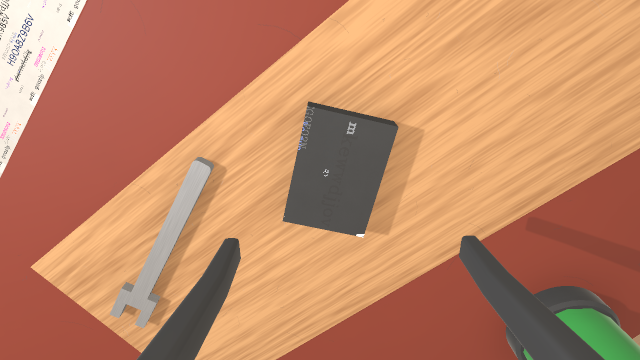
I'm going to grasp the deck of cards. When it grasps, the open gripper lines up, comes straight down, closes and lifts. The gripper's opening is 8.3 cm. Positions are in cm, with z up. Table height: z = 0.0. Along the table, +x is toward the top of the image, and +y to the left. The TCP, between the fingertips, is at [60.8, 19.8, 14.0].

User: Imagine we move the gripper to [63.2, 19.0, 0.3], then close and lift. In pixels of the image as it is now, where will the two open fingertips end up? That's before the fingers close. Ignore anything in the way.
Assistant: [288, 112] and [405, 111]

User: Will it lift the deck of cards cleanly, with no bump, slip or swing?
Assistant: No.

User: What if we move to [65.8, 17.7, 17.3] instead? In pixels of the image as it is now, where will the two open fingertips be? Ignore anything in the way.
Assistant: [282, 148] and [629, 144]

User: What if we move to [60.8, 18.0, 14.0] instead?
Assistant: [287, 249] and [508, 247]

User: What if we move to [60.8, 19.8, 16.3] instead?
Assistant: [224, 289] and [485, 286]

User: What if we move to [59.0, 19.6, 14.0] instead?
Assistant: [248, 288] and [458, 286]

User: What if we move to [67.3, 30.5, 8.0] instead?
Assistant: [25, 57] and [203, 54]

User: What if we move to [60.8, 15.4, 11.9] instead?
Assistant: [350, 222] and [543, 220]
